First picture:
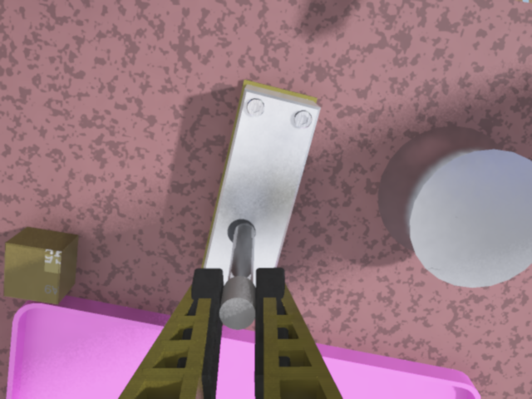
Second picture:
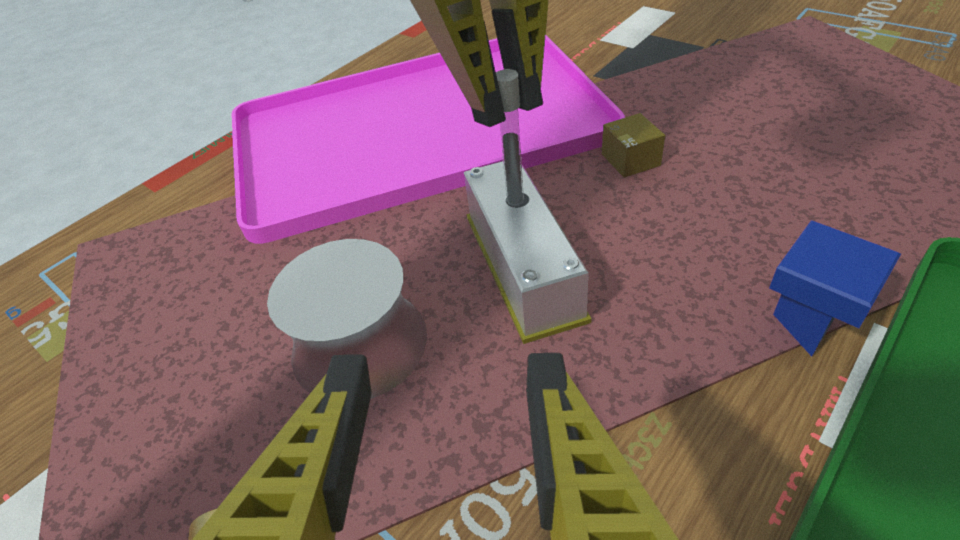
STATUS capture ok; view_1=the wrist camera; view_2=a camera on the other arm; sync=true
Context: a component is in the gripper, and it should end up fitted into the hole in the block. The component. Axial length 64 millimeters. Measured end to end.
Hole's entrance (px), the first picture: [241, 232]
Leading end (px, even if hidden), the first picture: [244, 232]
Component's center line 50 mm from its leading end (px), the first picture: [239, 290]
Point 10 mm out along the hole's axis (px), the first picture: [240, 241]
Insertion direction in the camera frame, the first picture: [-0.01, -0.28, 0.96]
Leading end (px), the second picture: [515, 201]
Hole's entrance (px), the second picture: [517, 199]
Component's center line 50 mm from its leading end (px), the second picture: [507, 106]
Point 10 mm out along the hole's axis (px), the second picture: [516, 182]
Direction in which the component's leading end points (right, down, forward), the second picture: [0.10, 0.69, 0.72]
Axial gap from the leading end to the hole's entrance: 0.2 mm
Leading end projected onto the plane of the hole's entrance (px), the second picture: [515, 201]
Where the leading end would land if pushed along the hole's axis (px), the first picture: [244, 231]
